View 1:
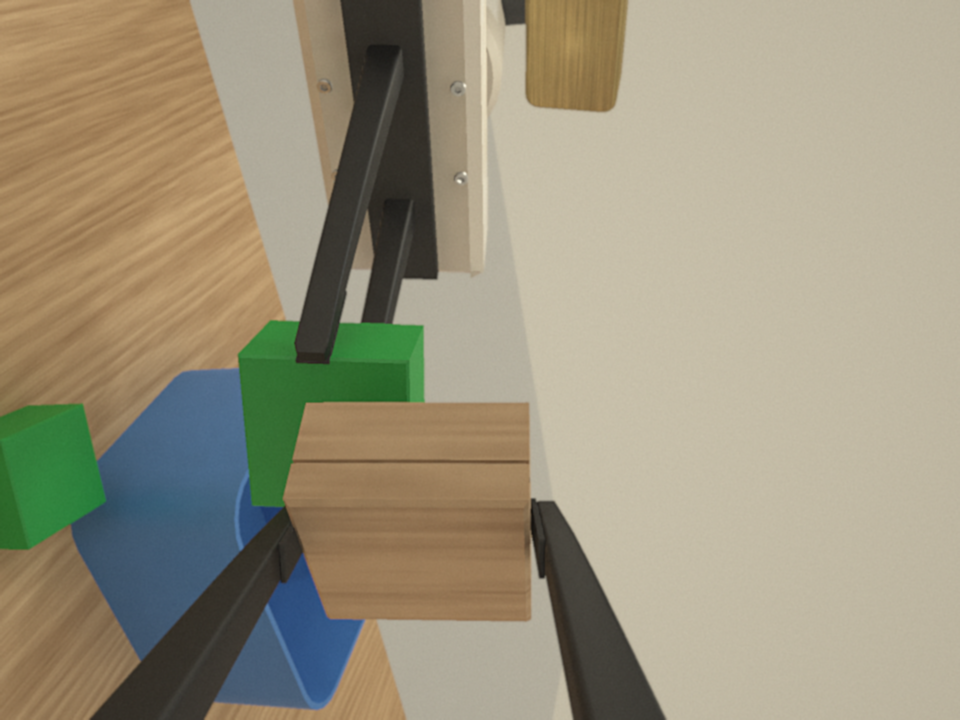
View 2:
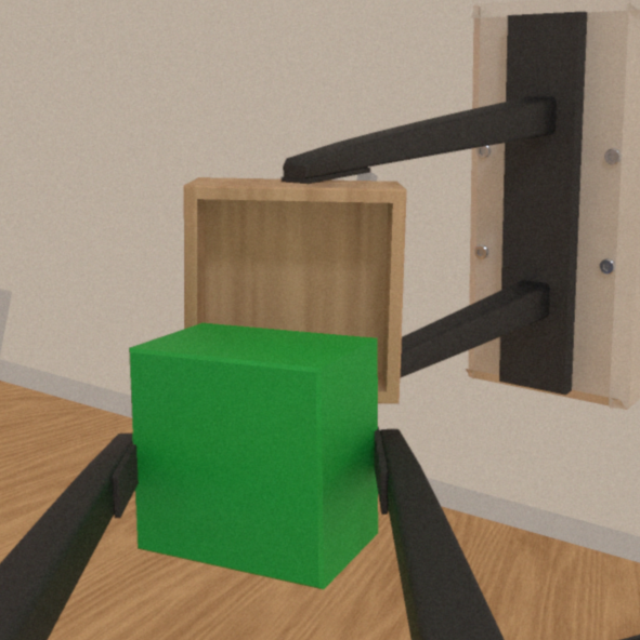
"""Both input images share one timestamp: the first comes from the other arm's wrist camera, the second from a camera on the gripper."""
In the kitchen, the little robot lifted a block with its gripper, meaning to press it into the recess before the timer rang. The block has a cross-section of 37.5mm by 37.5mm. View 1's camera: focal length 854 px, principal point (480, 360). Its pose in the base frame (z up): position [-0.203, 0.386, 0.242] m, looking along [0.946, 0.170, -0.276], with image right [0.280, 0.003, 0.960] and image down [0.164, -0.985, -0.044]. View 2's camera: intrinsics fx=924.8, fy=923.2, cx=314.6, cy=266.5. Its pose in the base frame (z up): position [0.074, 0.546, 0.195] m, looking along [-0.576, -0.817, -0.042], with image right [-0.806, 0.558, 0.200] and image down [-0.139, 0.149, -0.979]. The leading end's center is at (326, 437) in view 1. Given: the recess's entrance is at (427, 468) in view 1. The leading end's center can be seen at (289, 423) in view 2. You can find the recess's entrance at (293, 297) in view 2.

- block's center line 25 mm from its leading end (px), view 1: (350, 393)
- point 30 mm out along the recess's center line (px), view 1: (438, 366)
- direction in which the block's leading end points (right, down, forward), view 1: [-0.07, 0.35, -0.93]
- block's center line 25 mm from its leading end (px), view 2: (221, 465)
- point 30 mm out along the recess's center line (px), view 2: (288, 332)
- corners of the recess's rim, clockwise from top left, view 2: (196, 199), (393, 203), (386, 391), (197, 387)
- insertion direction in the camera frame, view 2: [0.01, -0.16, 0.99]
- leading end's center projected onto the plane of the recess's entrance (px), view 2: (290, 409)
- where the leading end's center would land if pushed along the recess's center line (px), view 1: (319, 469)
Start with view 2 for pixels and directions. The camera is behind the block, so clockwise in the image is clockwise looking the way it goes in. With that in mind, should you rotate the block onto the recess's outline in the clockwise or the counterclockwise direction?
Rotate it in the clockwise direction.
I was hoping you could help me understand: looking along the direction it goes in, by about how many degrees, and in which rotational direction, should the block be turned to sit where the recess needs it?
2° clockwise
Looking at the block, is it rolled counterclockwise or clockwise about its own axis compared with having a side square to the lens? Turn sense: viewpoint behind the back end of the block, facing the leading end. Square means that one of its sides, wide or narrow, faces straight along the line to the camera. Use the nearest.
clockwise
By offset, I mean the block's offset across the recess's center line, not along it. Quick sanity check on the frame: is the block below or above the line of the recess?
Below
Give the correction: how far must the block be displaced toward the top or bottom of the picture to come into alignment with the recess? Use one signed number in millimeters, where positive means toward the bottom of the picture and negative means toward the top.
-23.4 mm
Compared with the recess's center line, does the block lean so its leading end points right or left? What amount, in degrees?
right, 25°
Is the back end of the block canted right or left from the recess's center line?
left
